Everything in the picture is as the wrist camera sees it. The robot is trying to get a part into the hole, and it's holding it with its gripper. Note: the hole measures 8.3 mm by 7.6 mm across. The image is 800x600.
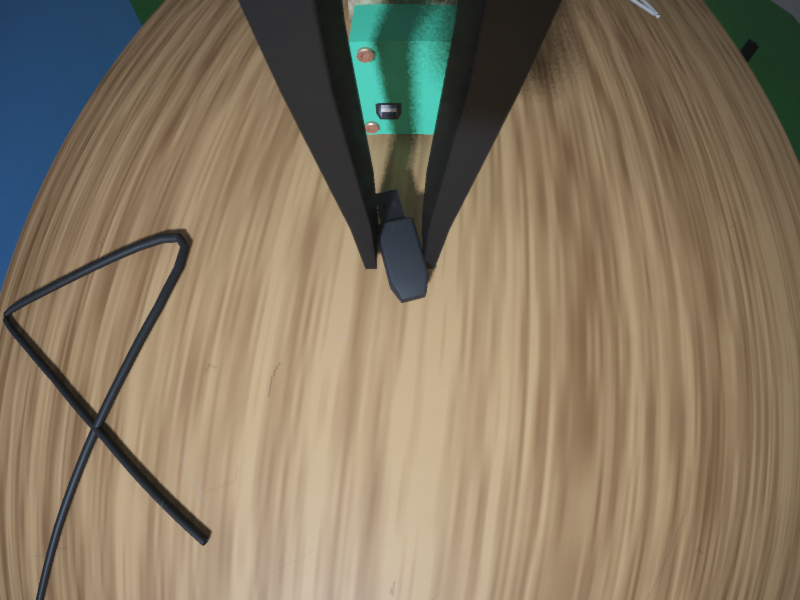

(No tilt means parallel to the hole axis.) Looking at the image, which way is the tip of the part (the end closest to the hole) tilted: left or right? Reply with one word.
left
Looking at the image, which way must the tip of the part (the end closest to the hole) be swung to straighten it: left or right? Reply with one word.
right
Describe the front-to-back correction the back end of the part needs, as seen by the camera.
Leaning toward the camera
